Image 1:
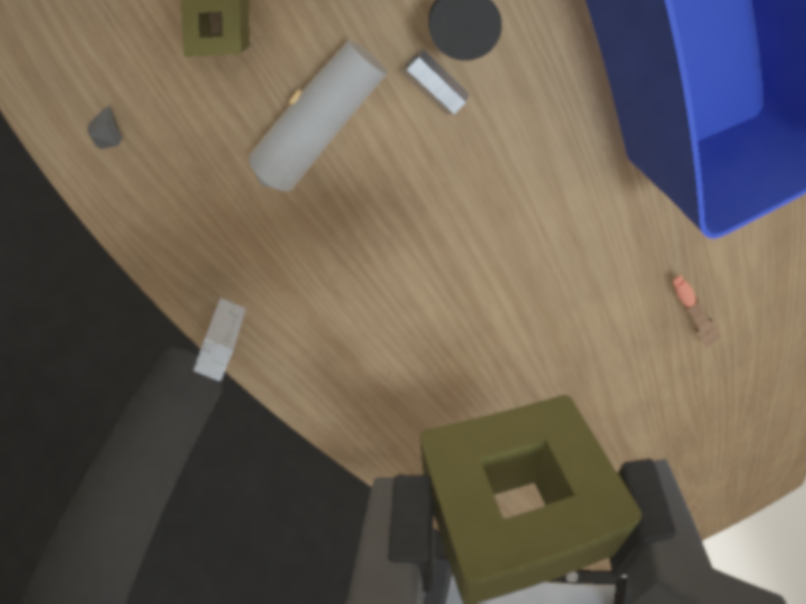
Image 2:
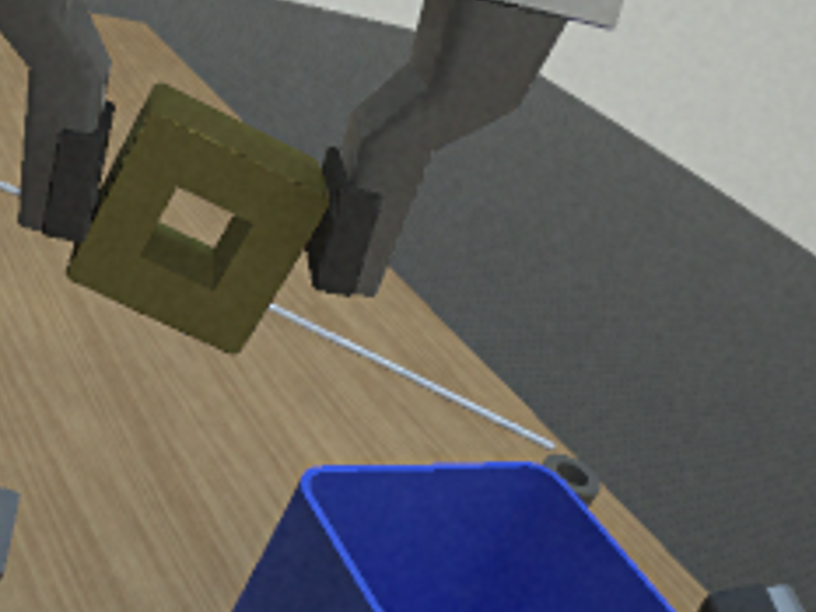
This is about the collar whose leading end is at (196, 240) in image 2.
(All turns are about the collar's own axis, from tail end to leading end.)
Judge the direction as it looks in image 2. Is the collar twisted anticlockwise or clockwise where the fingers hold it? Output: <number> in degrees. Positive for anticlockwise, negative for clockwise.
-15
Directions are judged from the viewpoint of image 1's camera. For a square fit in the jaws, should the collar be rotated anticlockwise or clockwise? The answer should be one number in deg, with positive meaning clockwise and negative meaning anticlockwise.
15
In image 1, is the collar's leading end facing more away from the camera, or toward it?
away
